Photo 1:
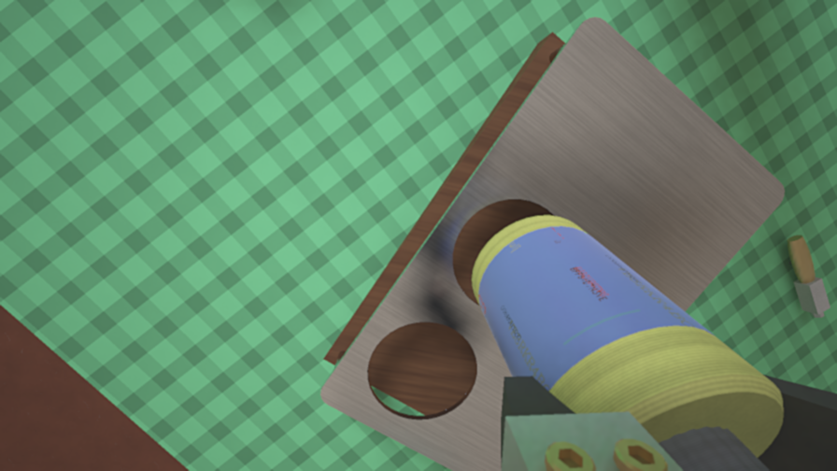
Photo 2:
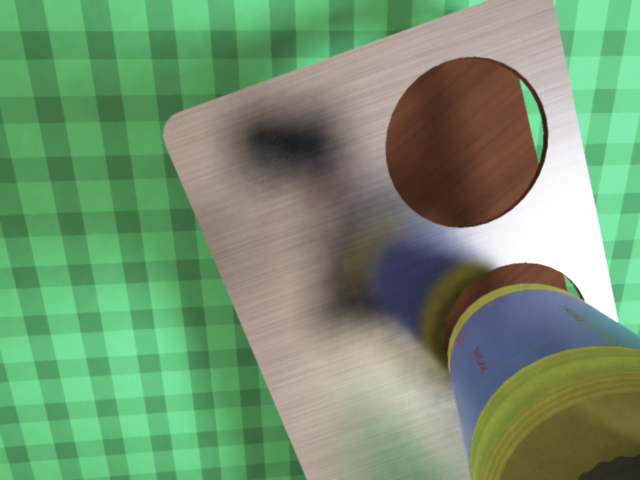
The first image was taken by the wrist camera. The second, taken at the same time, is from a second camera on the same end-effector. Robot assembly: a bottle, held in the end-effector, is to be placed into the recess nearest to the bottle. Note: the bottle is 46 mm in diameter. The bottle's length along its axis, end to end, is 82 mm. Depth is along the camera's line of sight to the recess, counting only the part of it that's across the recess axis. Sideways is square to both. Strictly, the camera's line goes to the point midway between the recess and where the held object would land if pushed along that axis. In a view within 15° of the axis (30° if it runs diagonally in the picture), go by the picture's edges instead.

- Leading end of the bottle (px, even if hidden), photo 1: (529, 268)
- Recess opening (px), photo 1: (510, 257)
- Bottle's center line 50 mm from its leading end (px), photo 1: (614, 378)
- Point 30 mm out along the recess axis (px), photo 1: (541, 283)
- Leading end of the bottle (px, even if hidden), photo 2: (526, 357)
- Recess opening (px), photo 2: (517, 334)
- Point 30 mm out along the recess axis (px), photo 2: (574, 382)
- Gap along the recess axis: 11 mm
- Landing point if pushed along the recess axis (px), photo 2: (508, 341)
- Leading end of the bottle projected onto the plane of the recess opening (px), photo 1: (518, 259)
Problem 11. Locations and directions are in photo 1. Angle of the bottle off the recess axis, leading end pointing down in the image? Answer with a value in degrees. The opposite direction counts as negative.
-16
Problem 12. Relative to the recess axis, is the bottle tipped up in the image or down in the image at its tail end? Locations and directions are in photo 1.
Down
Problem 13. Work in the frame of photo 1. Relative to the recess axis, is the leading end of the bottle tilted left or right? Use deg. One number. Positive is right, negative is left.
-5
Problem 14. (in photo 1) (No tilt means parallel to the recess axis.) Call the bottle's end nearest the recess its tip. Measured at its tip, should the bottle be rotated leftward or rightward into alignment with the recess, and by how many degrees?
Rightward, 5°
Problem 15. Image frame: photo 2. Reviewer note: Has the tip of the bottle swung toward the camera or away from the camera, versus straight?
The tip has swung 15° away from the camera.
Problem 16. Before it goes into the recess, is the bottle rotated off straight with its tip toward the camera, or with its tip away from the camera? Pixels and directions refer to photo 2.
It's rotated with its tip away from the camera.
